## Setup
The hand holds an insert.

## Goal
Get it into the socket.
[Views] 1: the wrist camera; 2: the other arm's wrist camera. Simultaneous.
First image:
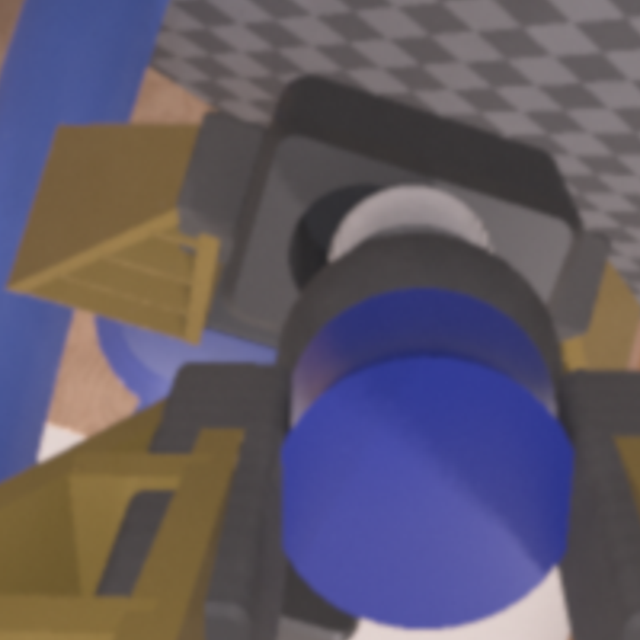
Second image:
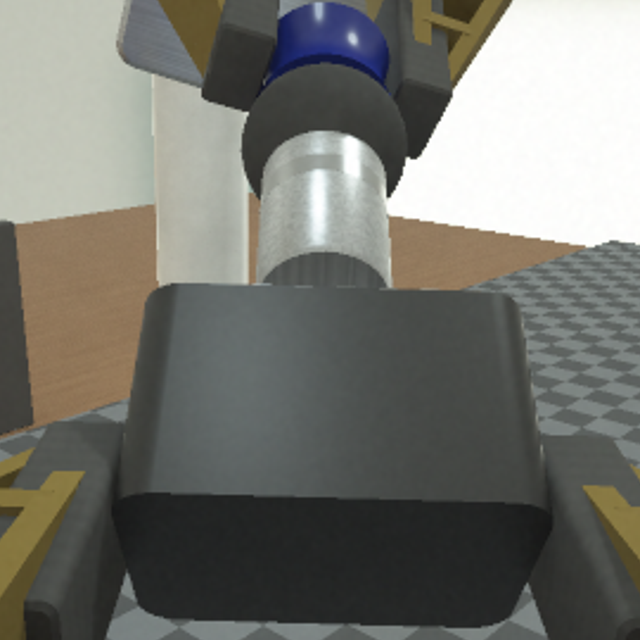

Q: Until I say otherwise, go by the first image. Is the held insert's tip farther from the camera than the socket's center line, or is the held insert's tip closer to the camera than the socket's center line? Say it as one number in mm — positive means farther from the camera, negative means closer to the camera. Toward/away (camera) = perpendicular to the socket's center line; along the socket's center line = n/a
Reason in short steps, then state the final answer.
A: The first image: leading end at (411, 265), socket at (364, 258)
The second image: leading end at (323, 301), socket at (289, 355)
Let g be the gap along the axis, d the offset away from the first image's camera, and s the offset to the right in the first image
s ≈ 5.2 mm
In the first image it looks 0.4 mm out along the axis: 0.33 g + 0.94 d - 0.05 s = 0.4
In the second image it looks 6.9 mm out along the axis: 0.77 g + 0.61 d - 0.18 s = 6.9
Solving: g = 13.3 mm, d = -4.0 mm
=> -4.0

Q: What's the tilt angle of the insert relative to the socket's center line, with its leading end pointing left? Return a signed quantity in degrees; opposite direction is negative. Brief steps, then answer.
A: Leading end at (411, 265)
50 mm back along its center line: (425, 485)
If it were straight, that would be at (421, 505)
The difference has a component of 3.4 px right
At about 14.46 px/mm, that's 3.4 / 14.46 = 0.2 mm
Its rear end leans asin(0.2 / 50) = 0° that way
=> 0

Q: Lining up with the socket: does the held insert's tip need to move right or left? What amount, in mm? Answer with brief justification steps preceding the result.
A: Leading end at (411, 265), socket at (364, 258)
Gap along the axis ≈ 13.2 mm
Pushed straight in, it lands at (409, 226)
Its miss has a component of 45.5 px right
Scale that way ≈ 8.67 px/mm
Offset = 45.5 / 8.67 = 5.2 mm
=> Left, 5.2 mm

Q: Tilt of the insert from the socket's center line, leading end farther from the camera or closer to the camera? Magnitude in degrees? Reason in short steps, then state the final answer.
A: If it were straight, the insert would be seen about 19° from end-on
It's seen about 18° from end-on
Its rear end leans 19 - 18 = 1° closer to the camera, so its leading end points farther from the camera
=> Farther, 1 deg

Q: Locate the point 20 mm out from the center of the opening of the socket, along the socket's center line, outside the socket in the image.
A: (360, 323)

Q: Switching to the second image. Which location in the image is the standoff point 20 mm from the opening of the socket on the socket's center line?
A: (294, 230)

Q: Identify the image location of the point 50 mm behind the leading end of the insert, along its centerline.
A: (324, 72)

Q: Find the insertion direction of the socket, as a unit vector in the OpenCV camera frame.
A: [-0.02, 0.81, -0.59]

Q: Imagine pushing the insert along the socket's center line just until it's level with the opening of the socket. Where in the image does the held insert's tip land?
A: (322, 385)
